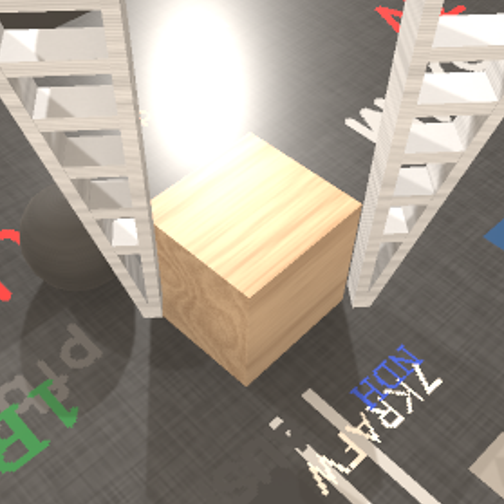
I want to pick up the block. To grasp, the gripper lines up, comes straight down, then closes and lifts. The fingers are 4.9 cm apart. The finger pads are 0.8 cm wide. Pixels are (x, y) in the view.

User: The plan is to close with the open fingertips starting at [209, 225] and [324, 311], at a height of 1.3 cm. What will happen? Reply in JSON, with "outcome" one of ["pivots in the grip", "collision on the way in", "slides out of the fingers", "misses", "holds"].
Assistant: {"outcome": "holds"}
